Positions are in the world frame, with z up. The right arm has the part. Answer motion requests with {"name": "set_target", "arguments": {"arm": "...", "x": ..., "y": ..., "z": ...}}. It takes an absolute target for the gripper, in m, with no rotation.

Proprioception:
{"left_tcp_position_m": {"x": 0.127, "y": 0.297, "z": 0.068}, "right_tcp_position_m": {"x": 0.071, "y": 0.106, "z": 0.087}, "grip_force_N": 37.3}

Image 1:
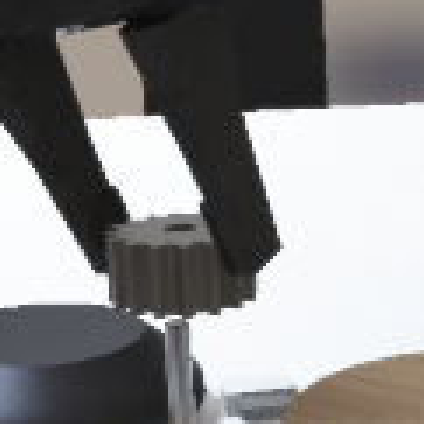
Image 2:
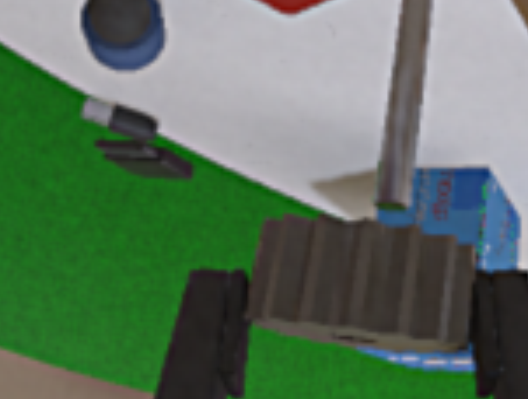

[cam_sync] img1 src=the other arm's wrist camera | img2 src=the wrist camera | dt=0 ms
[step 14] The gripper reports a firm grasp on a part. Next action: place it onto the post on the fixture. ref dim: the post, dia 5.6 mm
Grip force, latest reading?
37.3 N
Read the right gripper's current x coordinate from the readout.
0.071 m
